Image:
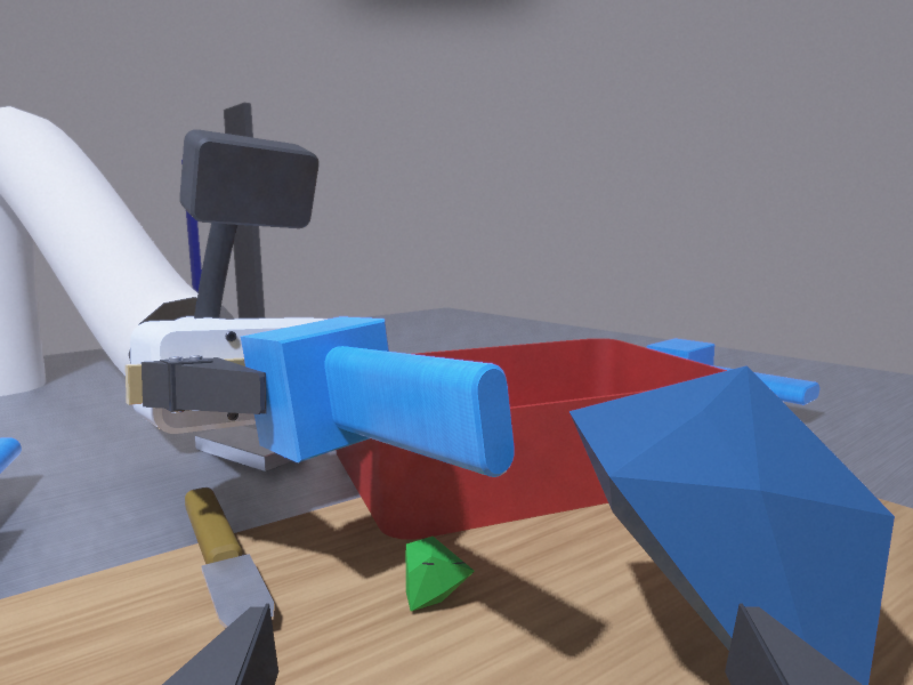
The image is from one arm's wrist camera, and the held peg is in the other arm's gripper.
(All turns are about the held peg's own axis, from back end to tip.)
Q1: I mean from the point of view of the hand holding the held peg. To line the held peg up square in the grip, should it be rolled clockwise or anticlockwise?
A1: Anticlockwise
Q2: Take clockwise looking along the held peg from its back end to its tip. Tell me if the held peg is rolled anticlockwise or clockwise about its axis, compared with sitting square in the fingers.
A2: Clockwise
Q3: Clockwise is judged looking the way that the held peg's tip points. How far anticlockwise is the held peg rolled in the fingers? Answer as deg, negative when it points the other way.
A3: -9
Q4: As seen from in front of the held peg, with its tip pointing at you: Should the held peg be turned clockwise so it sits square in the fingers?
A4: Yes
